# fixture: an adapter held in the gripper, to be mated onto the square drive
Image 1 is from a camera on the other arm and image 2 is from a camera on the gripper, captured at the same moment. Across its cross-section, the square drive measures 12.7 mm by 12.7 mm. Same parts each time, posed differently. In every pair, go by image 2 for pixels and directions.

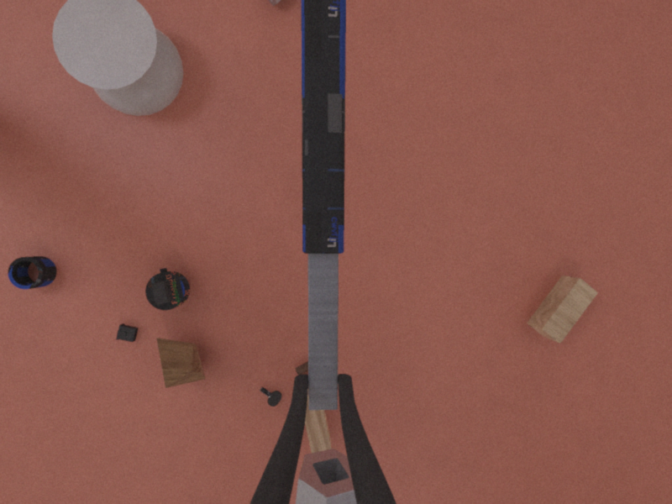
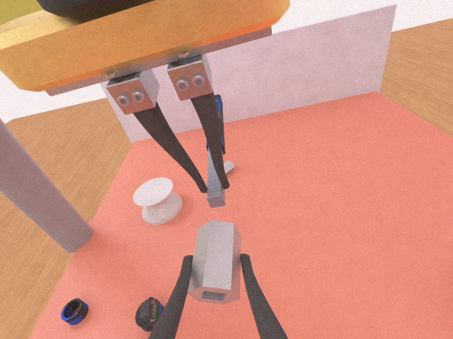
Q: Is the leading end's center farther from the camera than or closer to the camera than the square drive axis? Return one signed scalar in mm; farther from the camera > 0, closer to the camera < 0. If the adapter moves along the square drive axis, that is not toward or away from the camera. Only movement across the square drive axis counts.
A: -5
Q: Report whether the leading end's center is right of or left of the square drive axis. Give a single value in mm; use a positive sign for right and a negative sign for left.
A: 2
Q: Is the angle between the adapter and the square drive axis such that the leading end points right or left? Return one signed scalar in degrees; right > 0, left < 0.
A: 6
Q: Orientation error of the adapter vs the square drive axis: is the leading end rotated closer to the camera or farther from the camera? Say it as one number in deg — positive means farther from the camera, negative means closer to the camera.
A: -2

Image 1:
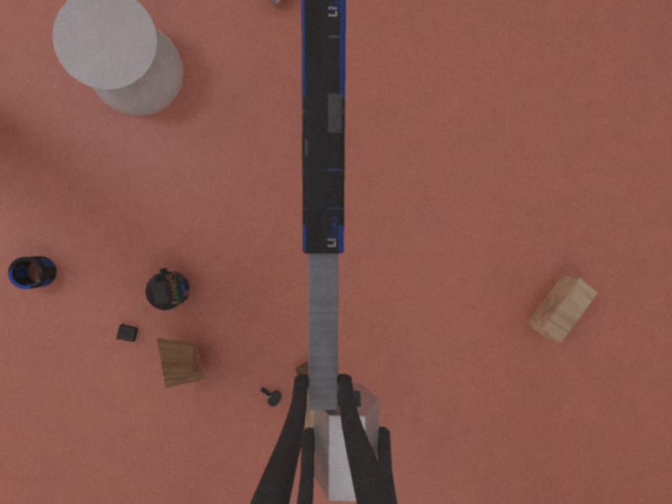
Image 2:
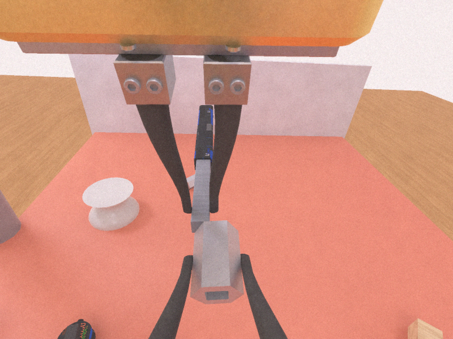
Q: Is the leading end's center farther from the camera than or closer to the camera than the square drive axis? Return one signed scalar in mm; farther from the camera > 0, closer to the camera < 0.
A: 4
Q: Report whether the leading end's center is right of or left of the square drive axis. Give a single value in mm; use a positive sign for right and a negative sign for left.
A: 11
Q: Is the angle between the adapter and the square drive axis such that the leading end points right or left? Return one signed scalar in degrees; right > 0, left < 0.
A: 0
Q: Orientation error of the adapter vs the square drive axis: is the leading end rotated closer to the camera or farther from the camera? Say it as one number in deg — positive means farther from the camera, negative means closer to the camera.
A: -3

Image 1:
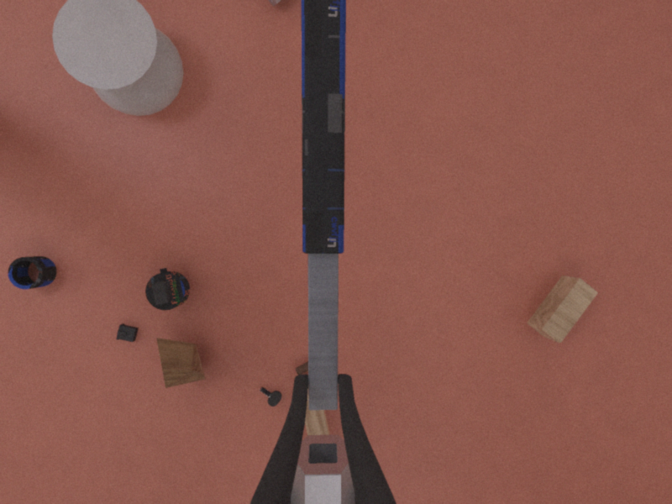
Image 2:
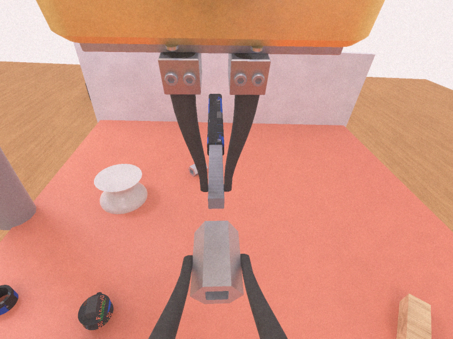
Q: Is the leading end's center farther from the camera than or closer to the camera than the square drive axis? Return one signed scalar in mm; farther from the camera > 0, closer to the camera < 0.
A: 0
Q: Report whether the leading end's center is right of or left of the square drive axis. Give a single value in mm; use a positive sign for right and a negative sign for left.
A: 0
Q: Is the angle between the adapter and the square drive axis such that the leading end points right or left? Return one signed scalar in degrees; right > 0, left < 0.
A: 0
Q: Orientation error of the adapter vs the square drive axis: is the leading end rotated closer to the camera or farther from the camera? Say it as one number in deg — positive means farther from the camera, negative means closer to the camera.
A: 0

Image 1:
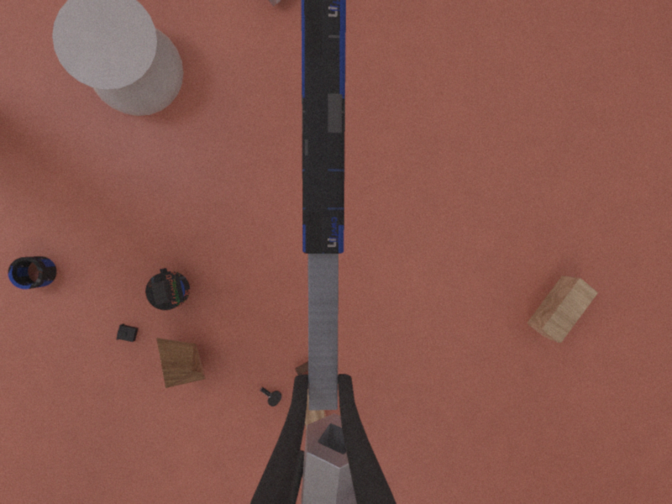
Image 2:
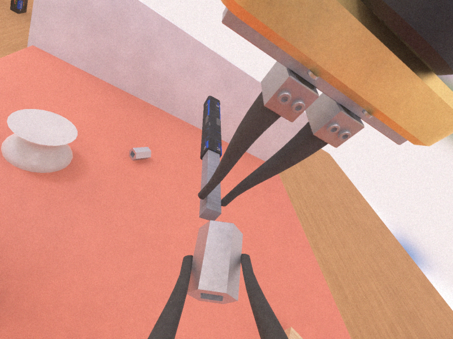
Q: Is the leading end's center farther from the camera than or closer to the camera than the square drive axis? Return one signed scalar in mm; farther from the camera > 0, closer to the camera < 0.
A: -1
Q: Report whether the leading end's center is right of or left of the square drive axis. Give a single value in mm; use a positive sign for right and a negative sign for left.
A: 8
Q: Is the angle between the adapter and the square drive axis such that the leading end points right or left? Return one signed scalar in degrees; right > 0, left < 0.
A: 9
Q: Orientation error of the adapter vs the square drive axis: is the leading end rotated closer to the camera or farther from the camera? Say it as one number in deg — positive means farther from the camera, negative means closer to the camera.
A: -6

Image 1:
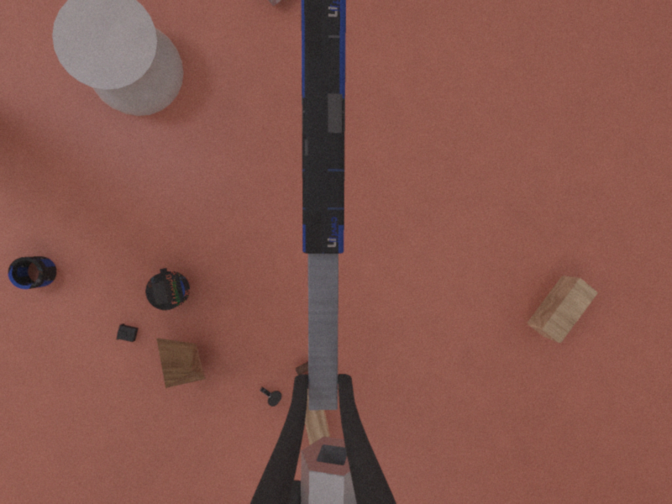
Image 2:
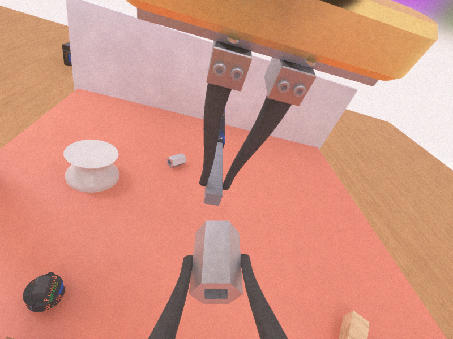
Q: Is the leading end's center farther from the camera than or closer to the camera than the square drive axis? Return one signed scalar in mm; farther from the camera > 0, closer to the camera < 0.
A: 3
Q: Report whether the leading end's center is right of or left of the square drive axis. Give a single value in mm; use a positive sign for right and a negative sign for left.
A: 4
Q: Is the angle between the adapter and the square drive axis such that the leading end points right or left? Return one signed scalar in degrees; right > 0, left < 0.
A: 0
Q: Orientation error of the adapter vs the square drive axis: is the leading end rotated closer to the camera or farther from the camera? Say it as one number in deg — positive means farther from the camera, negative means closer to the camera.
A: 4

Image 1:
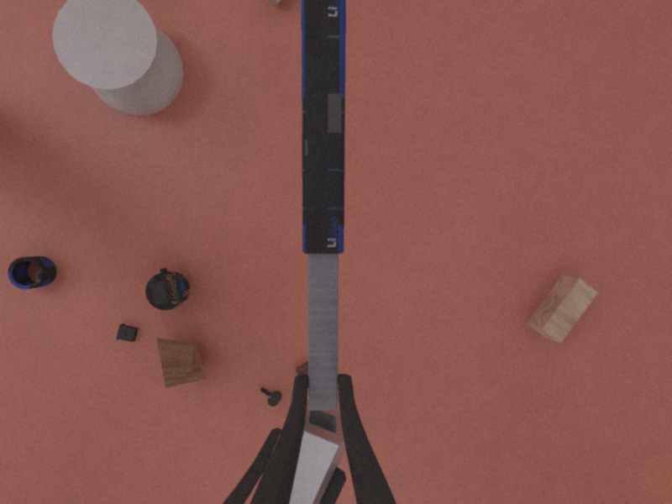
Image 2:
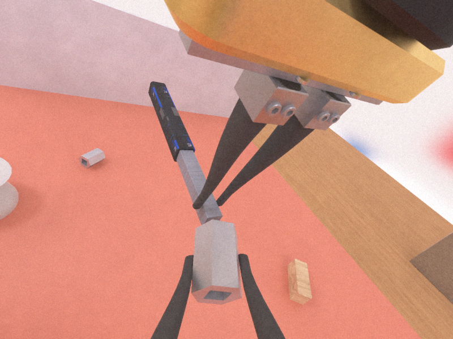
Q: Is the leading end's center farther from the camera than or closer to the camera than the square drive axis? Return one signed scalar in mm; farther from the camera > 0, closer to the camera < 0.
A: 0
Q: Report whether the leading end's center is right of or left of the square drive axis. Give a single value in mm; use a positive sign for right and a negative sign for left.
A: 0
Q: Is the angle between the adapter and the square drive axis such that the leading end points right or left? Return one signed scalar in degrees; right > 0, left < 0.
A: 19
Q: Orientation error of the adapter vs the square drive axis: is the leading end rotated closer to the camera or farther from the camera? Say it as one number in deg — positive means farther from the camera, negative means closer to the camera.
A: 13
